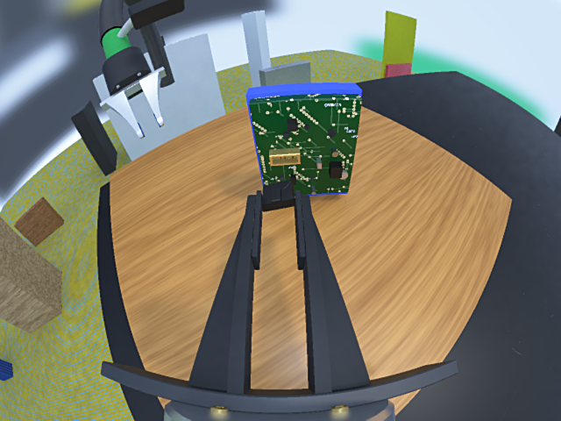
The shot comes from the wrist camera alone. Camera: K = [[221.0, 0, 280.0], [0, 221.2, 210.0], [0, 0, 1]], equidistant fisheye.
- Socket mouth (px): [285, 160]
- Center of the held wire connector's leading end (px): [278, 185]
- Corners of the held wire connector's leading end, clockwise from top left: [262, 185], [291, 179], [293, 185], [265, 191]
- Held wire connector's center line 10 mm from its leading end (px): [278, 199]
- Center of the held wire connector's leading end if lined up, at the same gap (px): [286, 186]
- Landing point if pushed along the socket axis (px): [278, 159]
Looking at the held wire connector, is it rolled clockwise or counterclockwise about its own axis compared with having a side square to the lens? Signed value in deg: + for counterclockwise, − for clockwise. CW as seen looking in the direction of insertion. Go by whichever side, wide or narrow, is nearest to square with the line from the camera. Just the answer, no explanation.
16
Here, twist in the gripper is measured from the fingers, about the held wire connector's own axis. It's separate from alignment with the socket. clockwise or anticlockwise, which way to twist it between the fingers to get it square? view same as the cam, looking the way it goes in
clockwise
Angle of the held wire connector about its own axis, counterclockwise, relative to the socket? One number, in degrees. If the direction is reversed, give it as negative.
11
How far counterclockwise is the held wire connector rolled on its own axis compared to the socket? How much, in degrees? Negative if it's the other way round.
11
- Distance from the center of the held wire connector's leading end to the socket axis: 4.2 mm
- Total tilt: 0°
